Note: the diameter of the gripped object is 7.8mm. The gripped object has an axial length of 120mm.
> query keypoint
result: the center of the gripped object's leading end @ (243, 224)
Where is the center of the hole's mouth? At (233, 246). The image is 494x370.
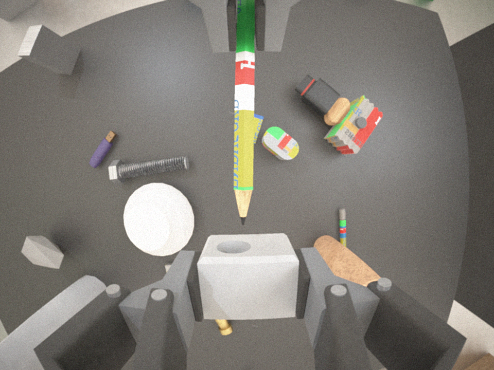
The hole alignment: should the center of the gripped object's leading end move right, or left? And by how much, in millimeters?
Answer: Left, 3.7 mm
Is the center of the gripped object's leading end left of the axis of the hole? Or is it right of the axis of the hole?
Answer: Right
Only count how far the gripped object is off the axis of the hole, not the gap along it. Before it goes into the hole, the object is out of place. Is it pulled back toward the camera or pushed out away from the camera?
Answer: Pushed out
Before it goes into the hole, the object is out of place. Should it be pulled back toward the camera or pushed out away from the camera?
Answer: Pulled back
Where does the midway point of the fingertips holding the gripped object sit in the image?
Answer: (246, 39)
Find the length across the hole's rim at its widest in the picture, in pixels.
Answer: 35 px
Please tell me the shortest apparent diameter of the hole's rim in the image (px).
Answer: 13 px
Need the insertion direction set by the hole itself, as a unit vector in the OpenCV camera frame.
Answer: [0.02, 0.99, 0.14]
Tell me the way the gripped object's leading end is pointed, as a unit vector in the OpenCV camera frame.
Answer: [-0.01, 0.99, 0.13]
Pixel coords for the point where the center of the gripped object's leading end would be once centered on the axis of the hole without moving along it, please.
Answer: (232, 227)
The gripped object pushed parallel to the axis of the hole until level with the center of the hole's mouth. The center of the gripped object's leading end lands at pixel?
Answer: (243, 243)
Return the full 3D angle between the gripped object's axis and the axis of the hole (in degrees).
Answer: 2 degrees
